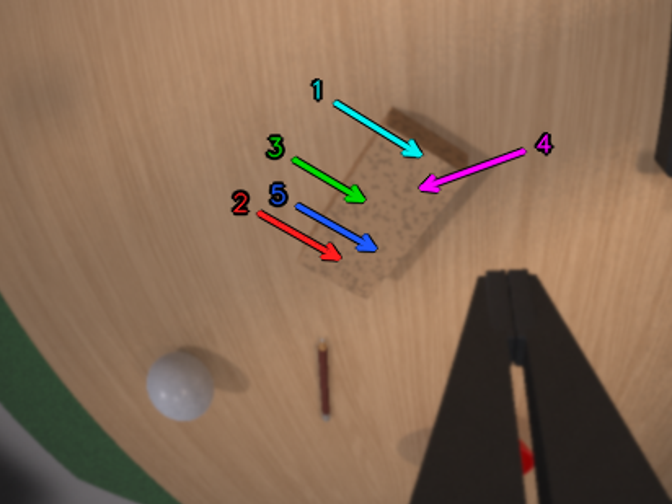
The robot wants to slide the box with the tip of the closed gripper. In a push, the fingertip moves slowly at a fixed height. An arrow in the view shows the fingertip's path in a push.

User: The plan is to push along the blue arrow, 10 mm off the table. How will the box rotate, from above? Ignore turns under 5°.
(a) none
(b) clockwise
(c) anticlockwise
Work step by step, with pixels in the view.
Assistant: The push goes from [298, 206] to [373, 248].
In the view, it goes mostly right.
The center of mass is at [377, 211]. Projected to the push's height, it's at [378, 207].
The push's line passes below the center of mass.
Pushing right, below the center of mass, turns it counterclockwise.
Answer: c
